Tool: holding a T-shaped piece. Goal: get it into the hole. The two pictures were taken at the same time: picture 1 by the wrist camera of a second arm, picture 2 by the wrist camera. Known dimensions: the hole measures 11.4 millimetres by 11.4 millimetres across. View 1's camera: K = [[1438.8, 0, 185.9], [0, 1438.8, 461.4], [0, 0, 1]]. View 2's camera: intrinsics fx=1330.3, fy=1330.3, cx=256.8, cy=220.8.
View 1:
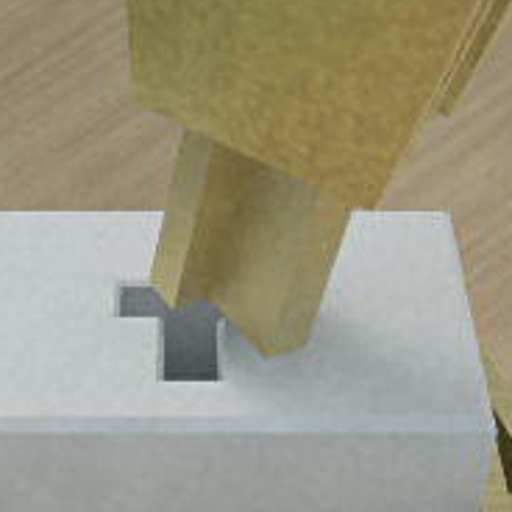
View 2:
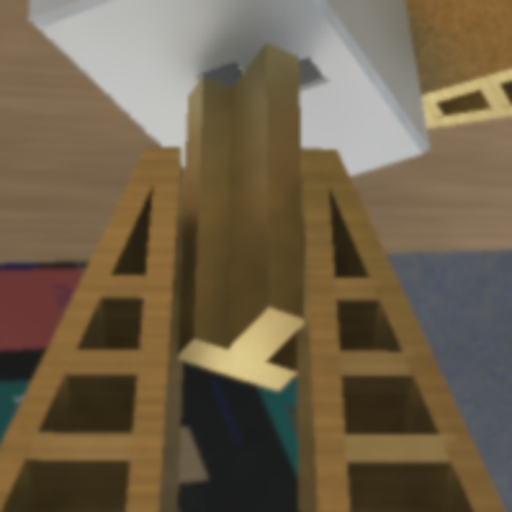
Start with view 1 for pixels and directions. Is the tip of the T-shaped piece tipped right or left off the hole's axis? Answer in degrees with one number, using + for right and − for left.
-11

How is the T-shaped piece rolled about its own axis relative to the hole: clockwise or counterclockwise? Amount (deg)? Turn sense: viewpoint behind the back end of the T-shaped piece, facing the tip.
counterclockwise, 34°

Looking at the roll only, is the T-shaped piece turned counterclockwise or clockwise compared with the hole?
counterclockwise
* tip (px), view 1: x=244, y=308
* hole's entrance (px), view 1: x=191, y=327
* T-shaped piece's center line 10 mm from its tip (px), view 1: x=275, y=203
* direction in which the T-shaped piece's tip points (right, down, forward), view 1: [-0.20, 0.68, 0.70]
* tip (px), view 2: x=256, y=82
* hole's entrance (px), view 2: x=269, y=86
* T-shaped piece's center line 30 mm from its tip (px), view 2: x=257, y=308
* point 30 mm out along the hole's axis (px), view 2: x=294, y=333
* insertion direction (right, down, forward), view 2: [-0.08, -0.86, 0.50]
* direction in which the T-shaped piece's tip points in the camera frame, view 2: [0.00, -0.76, 0.65]
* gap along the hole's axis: 2.1 mm
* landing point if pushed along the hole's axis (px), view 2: x=255, y=67
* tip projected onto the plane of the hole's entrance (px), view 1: x=243, y=329
